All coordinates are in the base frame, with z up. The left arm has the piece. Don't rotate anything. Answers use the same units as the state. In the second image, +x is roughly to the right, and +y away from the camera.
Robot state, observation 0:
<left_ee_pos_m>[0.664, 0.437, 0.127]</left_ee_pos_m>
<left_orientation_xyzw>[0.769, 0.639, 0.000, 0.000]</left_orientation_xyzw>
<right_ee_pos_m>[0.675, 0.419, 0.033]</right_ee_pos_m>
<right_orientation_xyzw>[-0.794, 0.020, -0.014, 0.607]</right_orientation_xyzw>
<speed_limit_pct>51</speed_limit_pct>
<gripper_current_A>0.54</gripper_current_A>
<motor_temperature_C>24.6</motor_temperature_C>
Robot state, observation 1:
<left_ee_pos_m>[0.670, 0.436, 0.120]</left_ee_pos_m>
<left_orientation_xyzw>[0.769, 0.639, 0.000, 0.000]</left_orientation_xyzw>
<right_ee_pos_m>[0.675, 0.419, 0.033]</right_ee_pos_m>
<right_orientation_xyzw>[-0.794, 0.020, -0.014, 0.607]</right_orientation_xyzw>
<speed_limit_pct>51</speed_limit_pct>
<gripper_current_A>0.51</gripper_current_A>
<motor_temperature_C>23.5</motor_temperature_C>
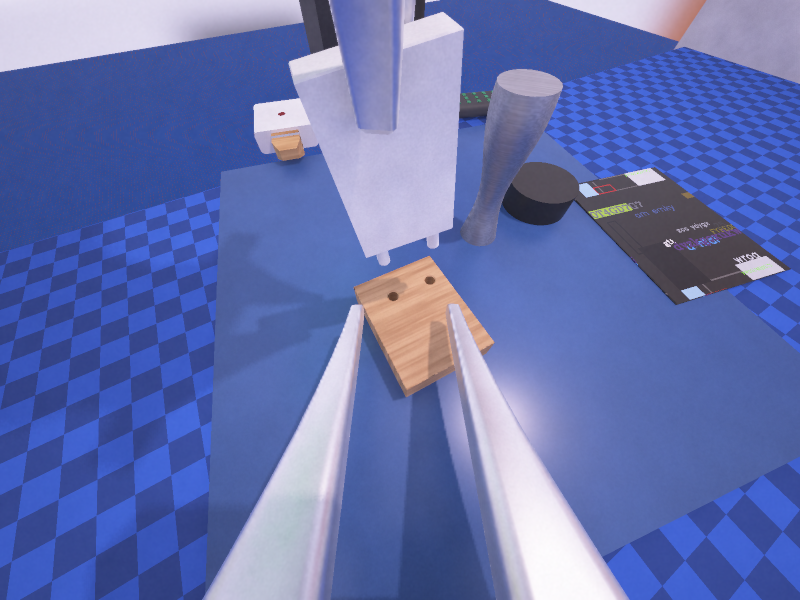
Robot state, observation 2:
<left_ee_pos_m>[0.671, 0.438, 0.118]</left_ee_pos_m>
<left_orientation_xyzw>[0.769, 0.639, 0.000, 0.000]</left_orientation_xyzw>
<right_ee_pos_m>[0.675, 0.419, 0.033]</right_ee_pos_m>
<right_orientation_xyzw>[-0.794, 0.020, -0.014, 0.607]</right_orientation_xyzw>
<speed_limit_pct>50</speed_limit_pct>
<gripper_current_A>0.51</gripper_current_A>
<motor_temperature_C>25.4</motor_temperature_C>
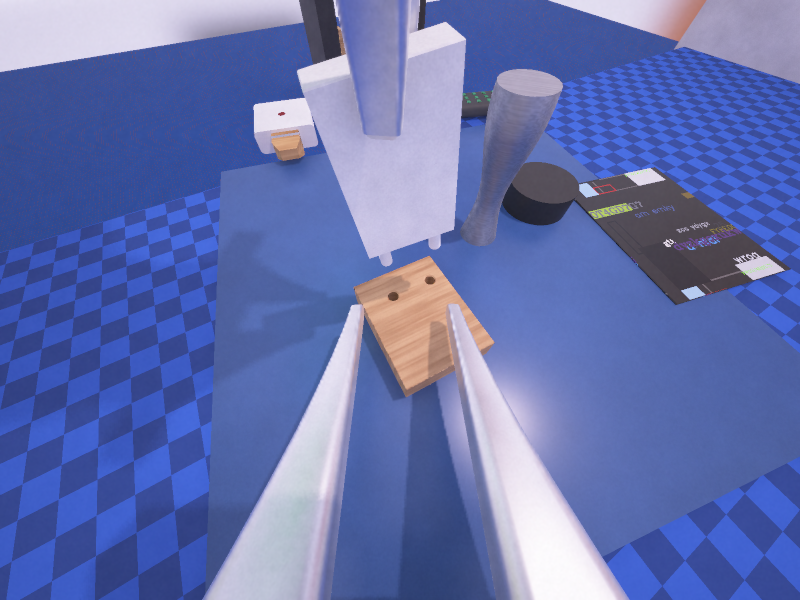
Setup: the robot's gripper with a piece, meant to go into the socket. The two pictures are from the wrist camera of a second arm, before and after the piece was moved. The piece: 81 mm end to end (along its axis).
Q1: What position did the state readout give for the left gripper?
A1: [0.671, 0.438, 0.118]

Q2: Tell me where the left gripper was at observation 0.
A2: [0.664, 0.437, 0.127]

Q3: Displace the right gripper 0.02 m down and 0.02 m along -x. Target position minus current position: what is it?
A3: [-0.020, 0.000, -0.020]
